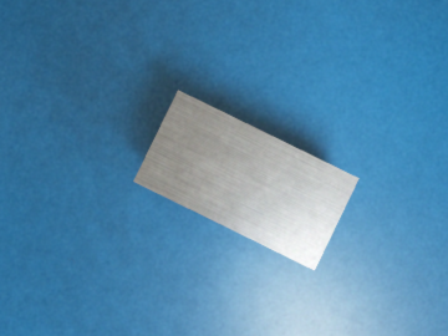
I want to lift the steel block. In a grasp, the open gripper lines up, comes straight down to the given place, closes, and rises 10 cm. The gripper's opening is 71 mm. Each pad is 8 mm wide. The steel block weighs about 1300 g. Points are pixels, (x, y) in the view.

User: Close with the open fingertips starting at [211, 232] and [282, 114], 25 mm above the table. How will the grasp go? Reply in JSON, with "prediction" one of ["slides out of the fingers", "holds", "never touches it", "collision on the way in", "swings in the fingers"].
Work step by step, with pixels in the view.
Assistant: Way in: clear.
The fingers overlap it by 9 mm from their tips.
Width at the pads: 50 mm
Once gripped, the pads press on it about 5° from head-on.
Weight: about 1300 g
Center of mass: [243, 175], 1 mm horizontally from the middle of where it's gripped
The pads can hold that.
Answer: {"prediction": "holds"}
